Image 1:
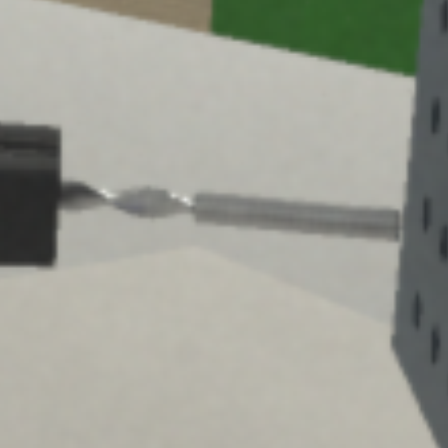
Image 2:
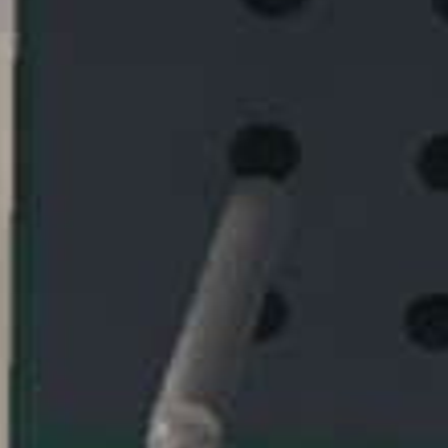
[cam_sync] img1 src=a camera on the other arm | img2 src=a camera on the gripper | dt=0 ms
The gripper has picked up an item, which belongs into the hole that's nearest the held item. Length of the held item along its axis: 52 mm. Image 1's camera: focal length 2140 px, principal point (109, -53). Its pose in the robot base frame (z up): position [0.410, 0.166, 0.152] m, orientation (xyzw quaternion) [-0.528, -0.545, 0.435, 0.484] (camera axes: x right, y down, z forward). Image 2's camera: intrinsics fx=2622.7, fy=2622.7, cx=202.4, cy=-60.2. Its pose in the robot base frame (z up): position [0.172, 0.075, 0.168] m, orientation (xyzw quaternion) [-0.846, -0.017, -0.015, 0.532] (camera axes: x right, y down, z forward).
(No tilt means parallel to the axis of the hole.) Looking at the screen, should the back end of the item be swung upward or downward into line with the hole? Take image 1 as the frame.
downward

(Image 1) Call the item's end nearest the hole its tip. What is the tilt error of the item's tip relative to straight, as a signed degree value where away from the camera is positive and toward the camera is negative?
-10°

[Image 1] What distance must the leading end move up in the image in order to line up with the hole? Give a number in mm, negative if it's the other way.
1.5

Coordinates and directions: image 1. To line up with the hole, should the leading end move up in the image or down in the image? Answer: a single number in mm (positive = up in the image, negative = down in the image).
1.5
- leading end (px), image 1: (400, 225)
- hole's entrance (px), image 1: (426, 214)
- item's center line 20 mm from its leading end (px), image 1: (224, 209)
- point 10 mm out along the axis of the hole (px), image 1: (338, 209)
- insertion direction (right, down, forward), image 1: [1.00, 0.06, 0.04]
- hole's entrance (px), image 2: (264, 154)
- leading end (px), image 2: (261, 201)
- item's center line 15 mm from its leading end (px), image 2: (214, 342)
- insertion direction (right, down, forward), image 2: [0.01, -0.43, 0.90]
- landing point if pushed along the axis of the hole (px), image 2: (261, 177)
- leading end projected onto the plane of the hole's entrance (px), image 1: (424, 227)

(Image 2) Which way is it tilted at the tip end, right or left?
right

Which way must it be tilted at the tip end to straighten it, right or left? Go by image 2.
left
